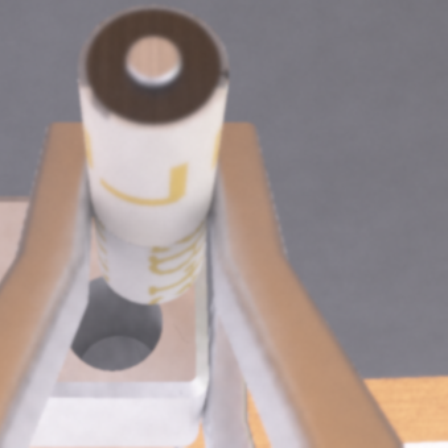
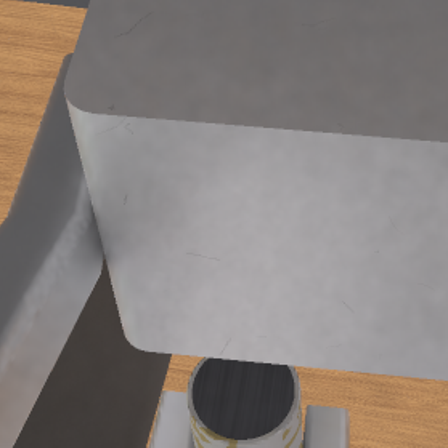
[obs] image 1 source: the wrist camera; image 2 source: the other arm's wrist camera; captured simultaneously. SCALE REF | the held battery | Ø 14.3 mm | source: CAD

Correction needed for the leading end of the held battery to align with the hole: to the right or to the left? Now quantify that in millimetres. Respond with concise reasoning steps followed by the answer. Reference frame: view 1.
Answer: Tip at (150, 254), hole at (113, 322)
Gap along the axis ≈ 29.1 mm
Pushed straight in, it lands at (149, 319)
Its miss has a component of 36.6 px to the right
Scale that way ≈ 6.23 px/mm
Offset = 36.6 / 6.23 = 5.9 mm
So: Left, 5.9 mm
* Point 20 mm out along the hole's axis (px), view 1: (109, 279)
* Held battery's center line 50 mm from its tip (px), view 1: (153, 65)
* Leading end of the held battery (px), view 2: (243, 390)
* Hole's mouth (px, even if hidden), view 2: (282, 273)
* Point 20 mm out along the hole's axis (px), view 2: (287, 362)
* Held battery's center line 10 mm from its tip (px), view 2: (247, 425)
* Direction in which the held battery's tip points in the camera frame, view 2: [-0.01, -0.67, -0.74]
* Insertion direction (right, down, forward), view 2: [-0.01, -0.67, -0.74]
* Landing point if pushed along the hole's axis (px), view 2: (228, 265)
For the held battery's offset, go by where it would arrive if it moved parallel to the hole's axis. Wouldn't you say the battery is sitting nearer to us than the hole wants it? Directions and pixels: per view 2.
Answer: No
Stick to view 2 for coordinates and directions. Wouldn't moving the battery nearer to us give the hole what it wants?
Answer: Yes
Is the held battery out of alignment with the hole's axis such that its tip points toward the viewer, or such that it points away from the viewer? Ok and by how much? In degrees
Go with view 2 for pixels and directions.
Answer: 0°
